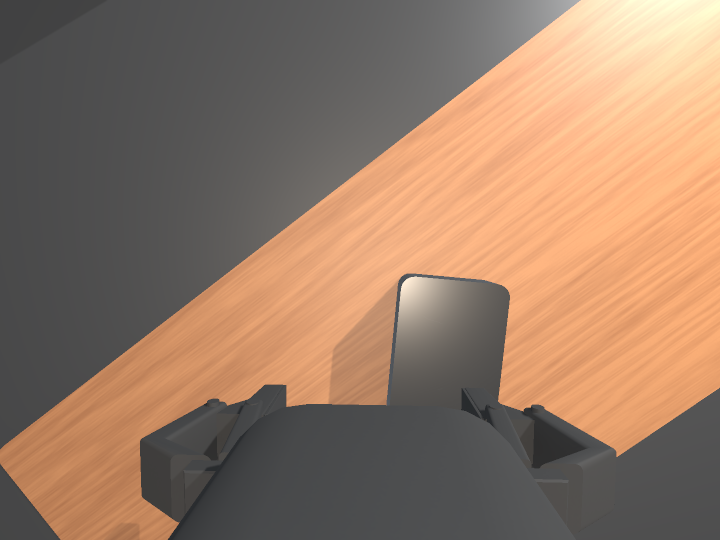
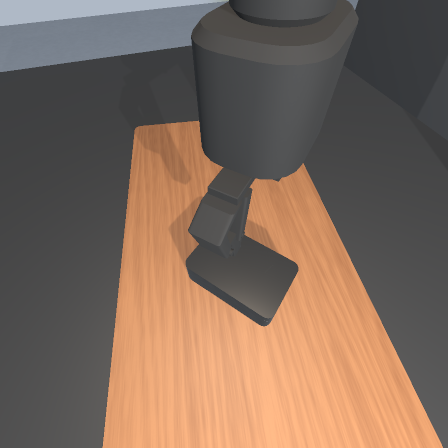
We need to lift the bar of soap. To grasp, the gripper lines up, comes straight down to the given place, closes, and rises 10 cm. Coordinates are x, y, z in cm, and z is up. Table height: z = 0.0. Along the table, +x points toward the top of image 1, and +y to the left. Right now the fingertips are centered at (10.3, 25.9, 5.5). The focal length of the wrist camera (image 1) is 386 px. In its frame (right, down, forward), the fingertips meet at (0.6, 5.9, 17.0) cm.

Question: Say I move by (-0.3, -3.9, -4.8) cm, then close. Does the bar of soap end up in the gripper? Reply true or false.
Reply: true
